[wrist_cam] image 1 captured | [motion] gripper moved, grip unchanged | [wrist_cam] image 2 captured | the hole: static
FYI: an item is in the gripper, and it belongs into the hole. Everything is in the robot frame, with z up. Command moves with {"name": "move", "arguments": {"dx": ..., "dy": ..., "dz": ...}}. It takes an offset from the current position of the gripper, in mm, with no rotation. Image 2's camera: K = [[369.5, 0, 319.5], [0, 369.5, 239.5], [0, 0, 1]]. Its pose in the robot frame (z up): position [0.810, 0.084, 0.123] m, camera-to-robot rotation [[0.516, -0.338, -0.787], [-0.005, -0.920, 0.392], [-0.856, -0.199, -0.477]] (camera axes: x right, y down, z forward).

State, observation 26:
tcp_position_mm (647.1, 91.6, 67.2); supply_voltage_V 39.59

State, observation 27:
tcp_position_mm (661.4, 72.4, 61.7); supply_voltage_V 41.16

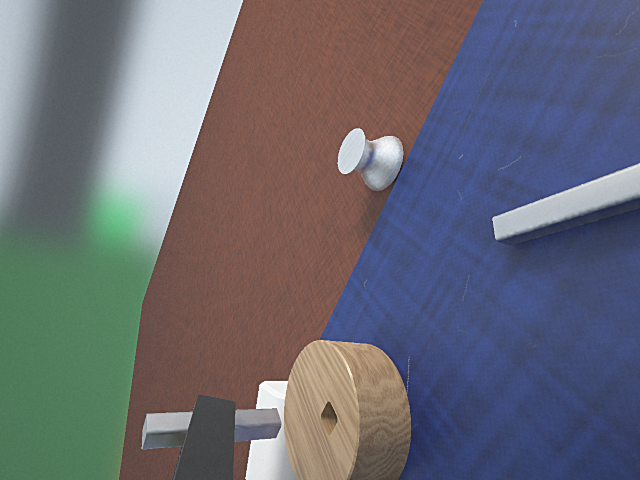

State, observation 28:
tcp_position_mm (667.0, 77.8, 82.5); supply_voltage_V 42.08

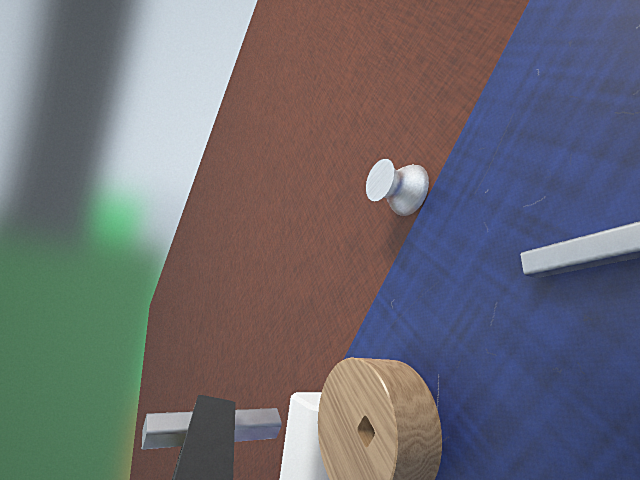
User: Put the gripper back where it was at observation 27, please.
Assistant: {"name": "move", "arguments": {"dx": -5.6, "dy": -5.4, "dz": -20.8}}
